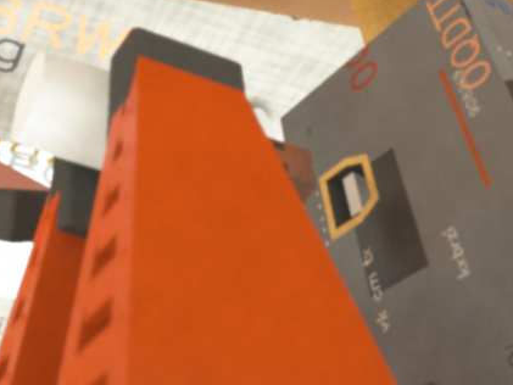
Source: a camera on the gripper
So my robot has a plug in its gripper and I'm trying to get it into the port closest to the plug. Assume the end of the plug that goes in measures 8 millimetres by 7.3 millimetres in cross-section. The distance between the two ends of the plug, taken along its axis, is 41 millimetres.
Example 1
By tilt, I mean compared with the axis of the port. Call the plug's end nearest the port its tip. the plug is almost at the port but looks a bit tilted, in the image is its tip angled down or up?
its tip is angled up.
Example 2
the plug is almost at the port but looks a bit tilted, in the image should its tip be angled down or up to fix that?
its tip should be angled down.
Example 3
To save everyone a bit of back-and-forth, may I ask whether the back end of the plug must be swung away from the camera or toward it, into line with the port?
Toward
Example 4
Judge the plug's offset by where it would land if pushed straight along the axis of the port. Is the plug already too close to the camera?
Yes
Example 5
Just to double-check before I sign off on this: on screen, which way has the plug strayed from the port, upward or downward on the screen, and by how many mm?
Downward, 1.1 mm
